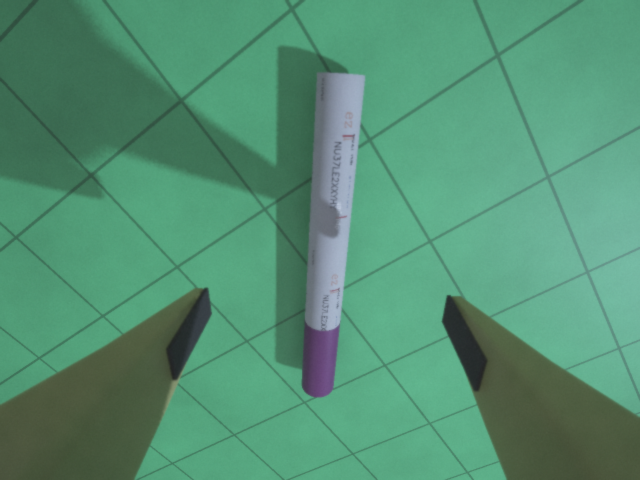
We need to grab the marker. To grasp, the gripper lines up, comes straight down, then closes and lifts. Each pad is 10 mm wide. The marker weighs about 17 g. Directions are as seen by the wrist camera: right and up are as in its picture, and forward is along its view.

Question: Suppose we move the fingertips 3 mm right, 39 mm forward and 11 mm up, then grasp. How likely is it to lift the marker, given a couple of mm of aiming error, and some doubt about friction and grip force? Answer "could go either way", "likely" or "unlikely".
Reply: likely
